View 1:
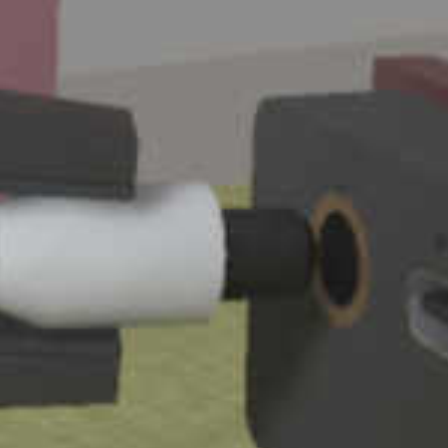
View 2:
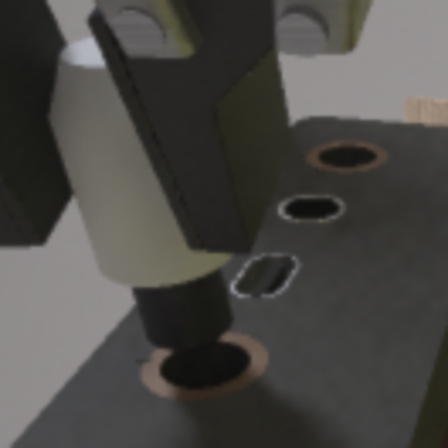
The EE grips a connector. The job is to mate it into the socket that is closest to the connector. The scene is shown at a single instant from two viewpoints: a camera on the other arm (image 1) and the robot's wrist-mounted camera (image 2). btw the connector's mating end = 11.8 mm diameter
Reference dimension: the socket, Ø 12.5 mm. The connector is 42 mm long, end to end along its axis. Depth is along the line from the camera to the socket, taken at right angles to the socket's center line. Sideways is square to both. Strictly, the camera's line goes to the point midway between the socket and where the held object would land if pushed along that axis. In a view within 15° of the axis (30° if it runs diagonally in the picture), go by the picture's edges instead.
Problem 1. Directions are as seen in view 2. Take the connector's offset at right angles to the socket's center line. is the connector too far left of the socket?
yes
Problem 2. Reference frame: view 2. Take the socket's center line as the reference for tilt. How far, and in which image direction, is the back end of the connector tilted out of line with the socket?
5° to the left
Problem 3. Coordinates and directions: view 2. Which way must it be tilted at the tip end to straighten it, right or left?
left
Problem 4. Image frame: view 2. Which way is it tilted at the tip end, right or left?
right
